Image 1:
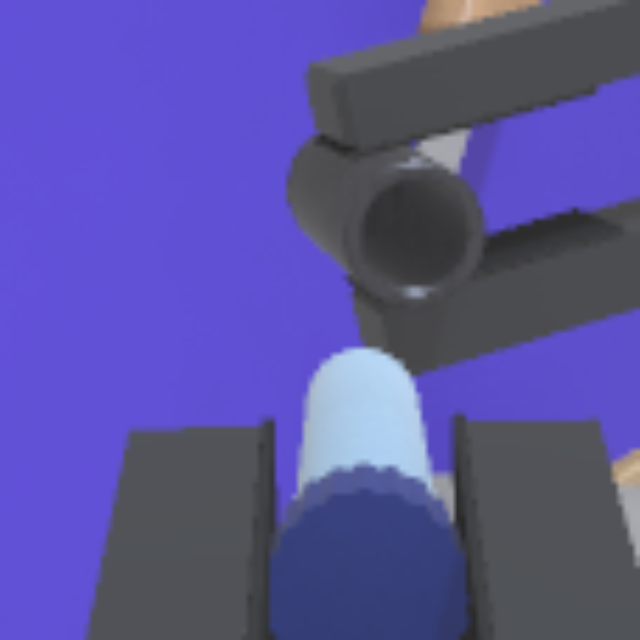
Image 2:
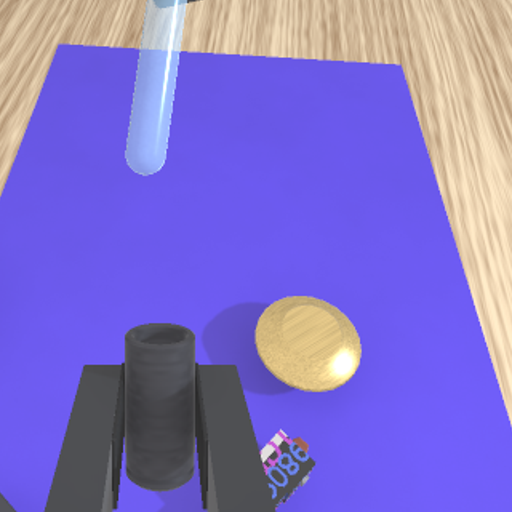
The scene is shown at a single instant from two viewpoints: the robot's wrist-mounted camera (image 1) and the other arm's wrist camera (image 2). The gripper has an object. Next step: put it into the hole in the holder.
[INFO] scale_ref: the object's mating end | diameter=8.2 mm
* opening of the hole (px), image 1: [415, 235]
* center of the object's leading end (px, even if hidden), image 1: [362, 394]
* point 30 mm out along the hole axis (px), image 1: [516, 310]
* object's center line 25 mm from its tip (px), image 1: [364, 466]
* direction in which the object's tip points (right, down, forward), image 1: [0.03, 0.09, 1.00]
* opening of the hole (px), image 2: [160, 333]
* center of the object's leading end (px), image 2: [143, 174]
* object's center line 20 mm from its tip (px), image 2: [156, 78]
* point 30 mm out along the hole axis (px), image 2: [160, 173]
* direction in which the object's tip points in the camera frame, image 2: [-0.13, 0.99, -0.09]
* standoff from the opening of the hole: 28.9 mm
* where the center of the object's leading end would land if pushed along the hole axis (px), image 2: [143, 312]
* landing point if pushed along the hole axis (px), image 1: [288, 308]
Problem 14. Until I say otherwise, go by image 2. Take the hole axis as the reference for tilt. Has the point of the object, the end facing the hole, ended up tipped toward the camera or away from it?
Toward the camera
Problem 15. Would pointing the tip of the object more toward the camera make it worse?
Yes
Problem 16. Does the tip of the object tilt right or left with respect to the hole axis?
left
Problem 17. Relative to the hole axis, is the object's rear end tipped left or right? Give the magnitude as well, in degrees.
right, 8°
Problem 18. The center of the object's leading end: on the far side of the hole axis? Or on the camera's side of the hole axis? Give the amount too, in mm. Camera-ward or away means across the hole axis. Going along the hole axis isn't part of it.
far side, 12.8 mm
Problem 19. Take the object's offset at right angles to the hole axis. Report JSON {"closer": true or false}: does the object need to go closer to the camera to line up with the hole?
{"closer": true}
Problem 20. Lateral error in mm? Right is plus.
-3.2 mm
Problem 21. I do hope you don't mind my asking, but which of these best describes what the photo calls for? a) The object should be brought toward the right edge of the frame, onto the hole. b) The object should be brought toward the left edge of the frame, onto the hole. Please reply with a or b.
a
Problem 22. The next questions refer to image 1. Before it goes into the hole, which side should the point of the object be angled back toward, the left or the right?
It should be angled back toward the left.
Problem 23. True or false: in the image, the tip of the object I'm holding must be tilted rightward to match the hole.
False
